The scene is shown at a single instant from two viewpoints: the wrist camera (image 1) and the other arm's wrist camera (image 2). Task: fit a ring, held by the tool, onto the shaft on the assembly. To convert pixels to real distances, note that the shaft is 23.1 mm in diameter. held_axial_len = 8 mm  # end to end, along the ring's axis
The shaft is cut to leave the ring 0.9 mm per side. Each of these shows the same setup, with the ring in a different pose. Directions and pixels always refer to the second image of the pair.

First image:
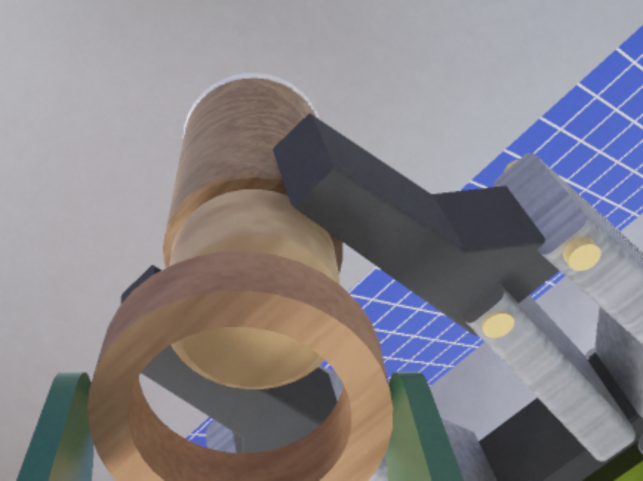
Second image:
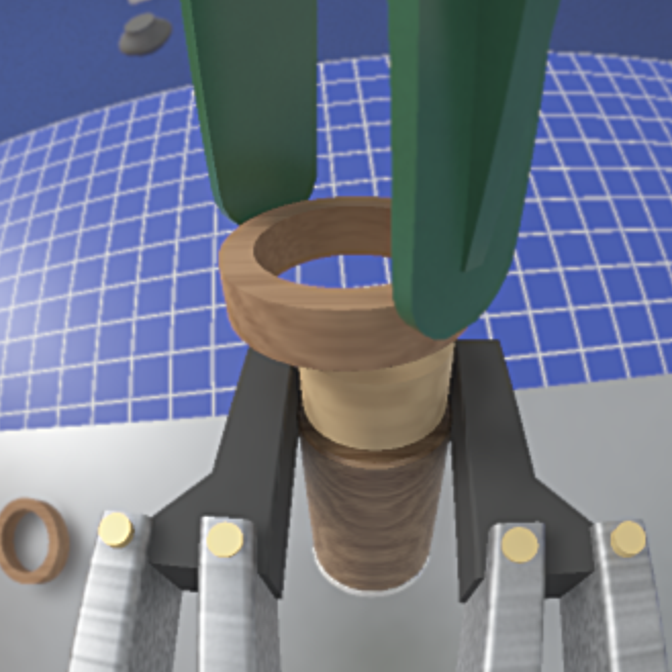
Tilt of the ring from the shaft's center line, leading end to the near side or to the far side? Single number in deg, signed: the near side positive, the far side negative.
1

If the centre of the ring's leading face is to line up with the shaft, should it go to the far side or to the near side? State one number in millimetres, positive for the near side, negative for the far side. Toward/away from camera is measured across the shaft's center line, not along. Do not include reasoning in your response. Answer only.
-1.0

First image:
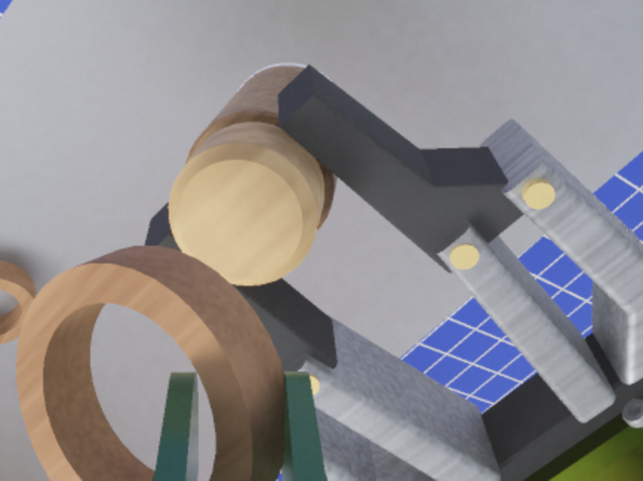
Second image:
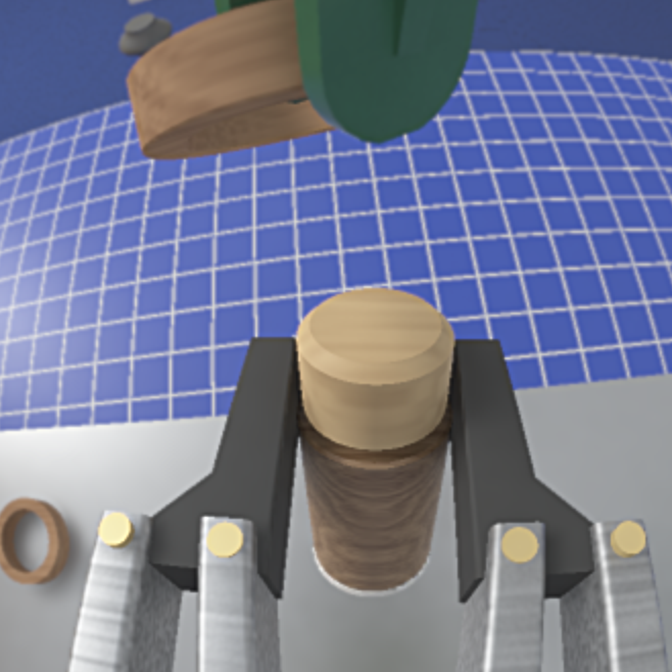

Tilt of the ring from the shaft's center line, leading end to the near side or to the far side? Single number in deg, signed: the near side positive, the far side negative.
20

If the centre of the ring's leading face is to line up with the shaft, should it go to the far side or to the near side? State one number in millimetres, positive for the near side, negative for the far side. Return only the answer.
-3.6

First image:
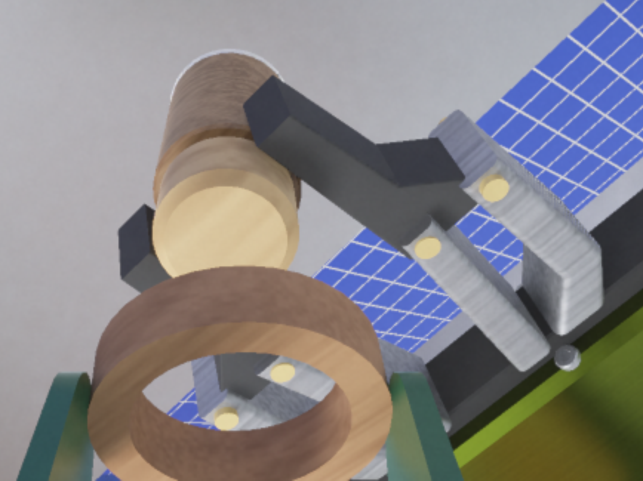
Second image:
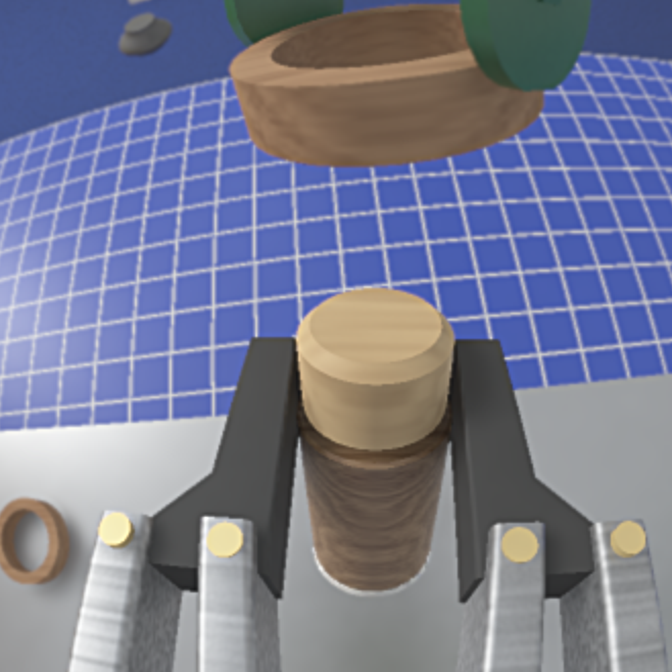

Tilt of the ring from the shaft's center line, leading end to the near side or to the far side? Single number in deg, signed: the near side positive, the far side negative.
-10

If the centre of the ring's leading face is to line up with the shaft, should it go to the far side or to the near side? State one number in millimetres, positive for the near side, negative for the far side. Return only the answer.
-0.7

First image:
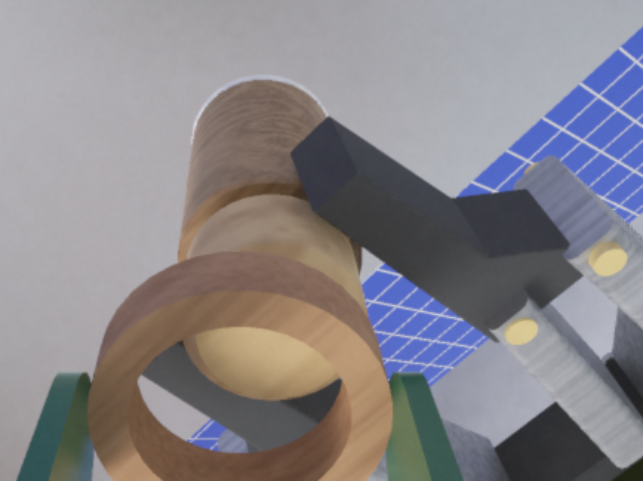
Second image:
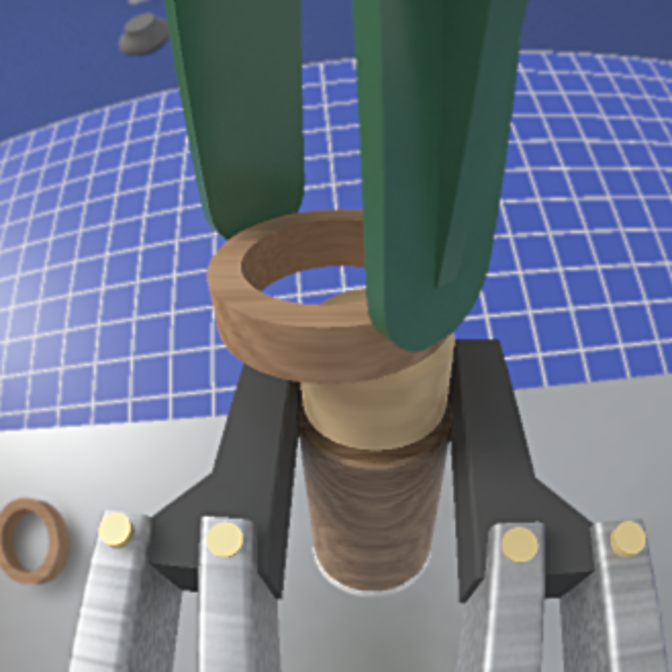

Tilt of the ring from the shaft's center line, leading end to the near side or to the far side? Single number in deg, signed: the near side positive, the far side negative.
0

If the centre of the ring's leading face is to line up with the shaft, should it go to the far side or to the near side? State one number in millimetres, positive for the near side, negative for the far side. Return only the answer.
0.6

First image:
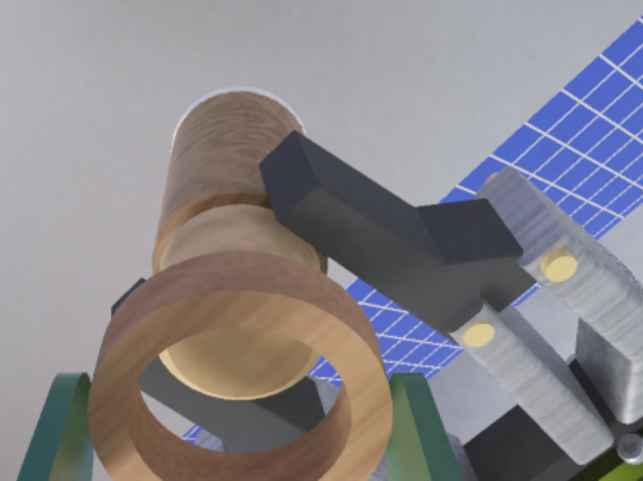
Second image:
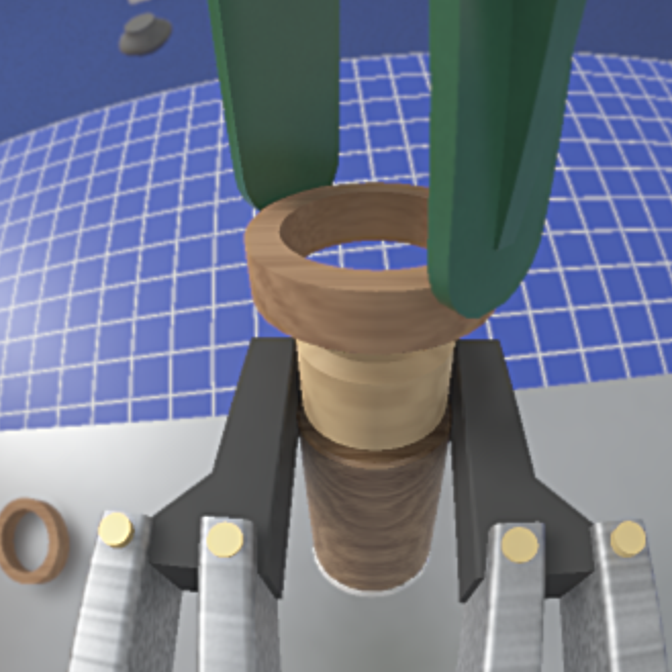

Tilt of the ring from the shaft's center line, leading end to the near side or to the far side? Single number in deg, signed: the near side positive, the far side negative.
0

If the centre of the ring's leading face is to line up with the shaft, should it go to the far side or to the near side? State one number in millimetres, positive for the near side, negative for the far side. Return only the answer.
0.0

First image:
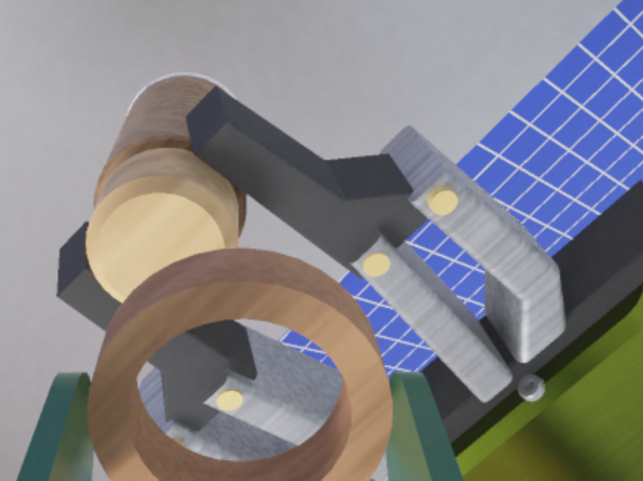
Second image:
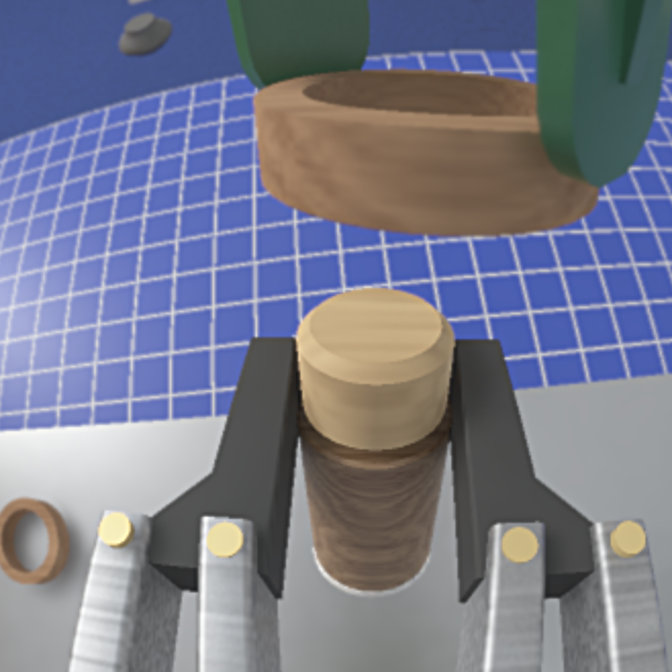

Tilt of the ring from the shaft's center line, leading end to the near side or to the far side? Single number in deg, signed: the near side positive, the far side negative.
0

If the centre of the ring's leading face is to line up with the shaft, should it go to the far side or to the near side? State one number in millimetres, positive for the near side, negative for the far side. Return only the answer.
-10.6
